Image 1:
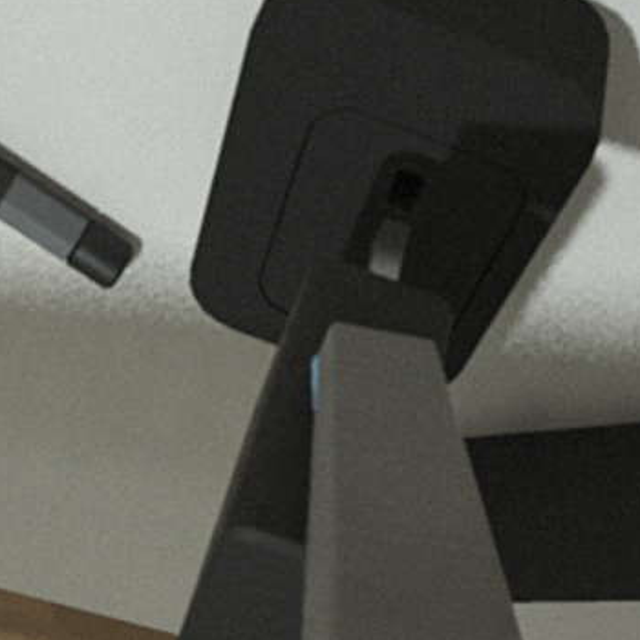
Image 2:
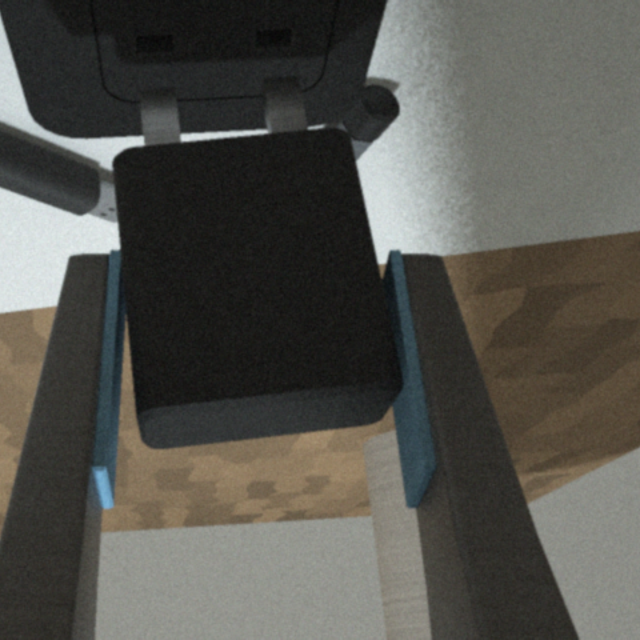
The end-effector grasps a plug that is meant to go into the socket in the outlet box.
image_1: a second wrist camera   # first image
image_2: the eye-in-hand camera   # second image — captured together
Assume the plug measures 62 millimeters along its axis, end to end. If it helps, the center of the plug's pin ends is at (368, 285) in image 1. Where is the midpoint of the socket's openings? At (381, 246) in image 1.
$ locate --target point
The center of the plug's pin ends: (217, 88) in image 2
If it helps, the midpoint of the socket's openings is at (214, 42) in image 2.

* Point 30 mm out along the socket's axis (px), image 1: (344, 377)
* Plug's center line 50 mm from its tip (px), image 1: (293, 549)
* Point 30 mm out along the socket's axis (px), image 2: (227, 185)
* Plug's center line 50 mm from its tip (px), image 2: (257, 348)
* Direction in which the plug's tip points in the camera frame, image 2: [-0.12, -0.92, 0.38]
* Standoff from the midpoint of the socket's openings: 9.8 mm
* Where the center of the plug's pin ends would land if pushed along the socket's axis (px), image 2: (214, 44)
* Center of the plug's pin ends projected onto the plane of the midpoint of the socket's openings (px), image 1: (379, 245)

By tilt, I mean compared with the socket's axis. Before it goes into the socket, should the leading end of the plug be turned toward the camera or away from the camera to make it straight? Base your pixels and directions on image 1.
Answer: away

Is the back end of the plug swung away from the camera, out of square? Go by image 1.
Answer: Yes
